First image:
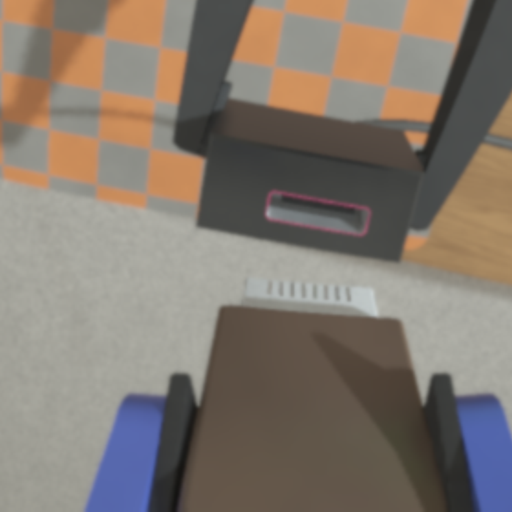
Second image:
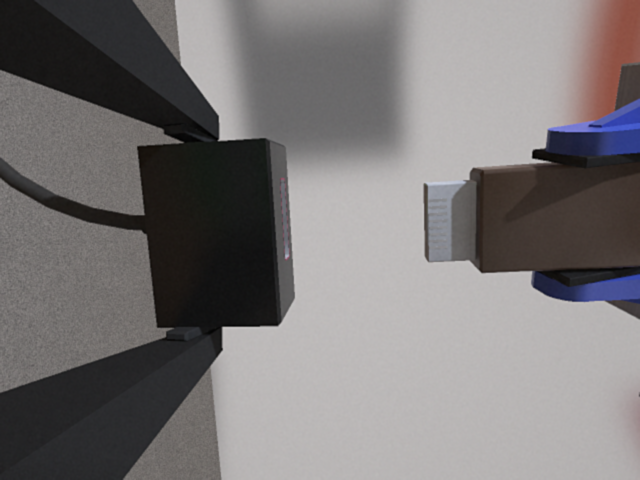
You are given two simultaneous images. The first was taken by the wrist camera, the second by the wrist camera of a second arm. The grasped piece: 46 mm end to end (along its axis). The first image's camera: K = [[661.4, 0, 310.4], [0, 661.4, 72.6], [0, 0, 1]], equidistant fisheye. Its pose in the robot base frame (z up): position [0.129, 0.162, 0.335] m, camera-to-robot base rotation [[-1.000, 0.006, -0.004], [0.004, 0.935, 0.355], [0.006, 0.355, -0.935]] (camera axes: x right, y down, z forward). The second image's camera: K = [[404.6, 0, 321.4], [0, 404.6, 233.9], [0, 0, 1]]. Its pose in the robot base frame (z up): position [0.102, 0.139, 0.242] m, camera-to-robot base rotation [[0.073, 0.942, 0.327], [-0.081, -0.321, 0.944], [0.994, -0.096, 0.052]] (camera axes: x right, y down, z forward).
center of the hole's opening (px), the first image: [318, 213]
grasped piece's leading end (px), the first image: [307, 295]
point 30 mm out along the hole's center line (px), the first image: [320, 304]
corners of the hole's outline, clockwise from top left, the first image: [271, 191], [369, 209], [363, 234], [266, 217]
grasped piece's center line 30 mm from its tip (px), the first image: [310, 461]
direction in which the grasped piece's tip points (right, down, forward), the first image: [-0.01, -0.21, 0.98]
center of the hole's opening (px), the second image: [284, 219]
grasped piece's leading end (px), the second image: [425, 222]
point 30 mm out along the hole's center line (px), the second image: [425, 213]
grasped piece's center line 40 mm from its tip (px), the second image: [629, 211]
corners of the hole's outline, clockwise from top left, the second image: [280, 179], [284, 179], [289, 255], [285, 259]
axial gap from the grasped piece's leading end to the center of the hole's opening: 29.9 mm
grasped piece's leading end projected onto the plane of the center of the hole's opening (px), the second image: [284, 228]
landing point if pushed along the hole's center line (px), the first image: [308, 207]

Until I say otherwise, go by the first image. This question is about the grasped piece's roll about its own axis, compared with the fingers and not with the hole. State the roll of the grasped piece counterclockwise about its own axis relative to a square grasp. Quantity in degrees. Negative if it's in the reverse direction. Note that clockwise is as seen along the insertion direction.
-6

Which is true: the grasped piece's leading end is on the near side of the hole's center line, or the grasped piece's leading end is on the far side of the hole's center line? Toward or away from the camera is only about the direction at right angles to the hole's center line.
near side

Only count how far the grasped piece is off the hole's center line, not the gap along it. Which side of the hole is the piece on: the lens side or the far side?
the lens side

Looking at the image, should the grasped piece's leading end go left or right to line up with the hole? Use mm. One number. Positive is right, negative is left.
1.6

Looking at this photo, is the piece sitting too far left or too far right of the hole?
It's sitting too far left.

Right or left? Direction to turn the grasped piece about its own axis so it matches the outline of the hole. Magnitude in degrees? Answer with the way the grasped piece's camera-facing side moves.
right, 5°

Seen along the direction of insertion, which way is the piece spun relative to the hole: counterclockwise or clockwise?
It's spun counterclockwise.

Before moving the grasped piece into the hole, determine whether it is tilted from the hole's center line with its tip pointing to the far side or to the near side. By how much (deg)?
near side, 1°
